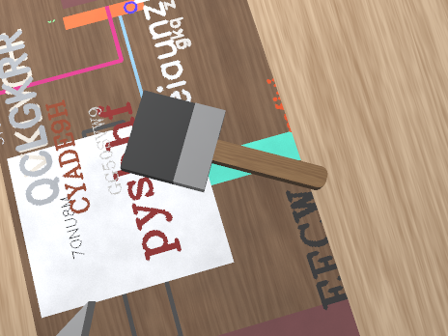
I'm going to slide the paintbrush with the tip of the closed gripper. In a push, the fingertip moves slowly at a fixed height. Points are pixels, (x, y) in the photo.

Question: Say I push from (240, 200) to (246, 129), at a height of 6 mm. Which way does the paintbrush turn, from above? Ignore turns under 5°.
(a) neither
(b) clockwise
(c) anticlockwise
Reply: c
